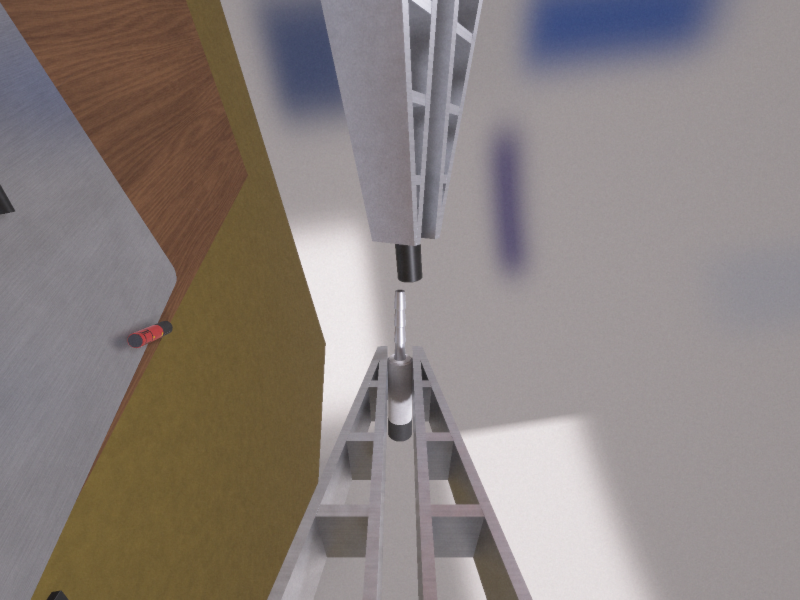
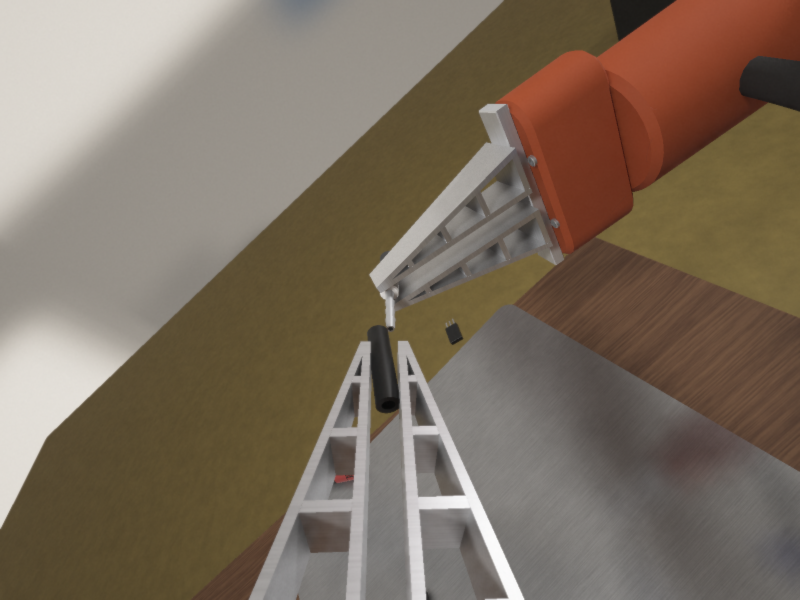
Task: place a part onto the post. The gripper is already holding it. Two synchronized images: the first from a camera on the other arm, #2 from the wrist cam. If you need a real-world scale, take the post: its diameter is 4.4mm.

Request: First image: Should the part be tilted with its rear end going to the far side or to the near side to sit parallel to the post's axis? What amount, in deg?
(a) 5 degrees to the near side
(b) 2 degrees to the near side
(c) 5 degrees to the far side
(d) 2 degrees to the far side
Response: c
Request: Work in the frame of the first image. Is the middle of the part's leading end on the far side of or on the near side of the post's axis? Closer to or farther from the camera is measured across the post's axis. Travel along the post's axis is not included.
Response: Far side
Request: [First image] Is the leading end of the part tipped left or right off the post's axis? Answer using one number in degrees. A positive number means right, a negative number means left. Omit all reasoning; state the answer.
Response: 4
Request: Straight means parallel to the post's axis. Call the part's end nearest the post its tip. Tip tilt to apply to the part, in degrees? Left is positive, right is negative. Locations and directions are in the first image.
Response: +4°
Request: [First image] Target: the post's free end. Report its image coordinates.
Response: (400, 290)
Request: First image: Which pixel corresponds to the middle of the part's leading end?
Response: (410, 278)
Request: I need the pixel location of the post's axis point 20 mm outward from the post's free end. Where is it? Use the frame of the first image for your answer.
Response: (400, 233)
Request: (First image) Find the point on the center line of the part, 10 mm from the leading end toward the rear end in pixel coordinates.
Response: (408, 251)
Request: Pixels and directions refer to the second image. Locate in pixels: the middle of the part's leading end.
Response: (377, 332)
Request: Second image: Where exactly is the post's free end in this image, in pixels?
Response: (390, 328)
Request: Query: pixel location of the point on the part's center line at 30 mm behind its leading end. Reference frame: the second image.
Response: (386, 389)
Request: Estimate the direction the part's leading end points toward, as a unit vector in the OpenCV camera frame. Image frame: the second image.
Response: [-0.15, -0.60, 0.79]
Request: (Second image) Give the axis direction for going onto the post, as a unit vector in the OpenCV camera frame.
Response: [-0.04, -0.59, 0.81]
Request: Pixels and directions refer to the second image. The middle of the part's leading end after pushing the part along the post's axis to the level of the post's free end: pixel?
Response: (377, 327)
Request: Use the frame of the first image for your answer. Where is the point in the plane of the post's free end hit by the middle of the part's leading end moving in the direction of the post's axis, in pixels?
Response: (410, 287)
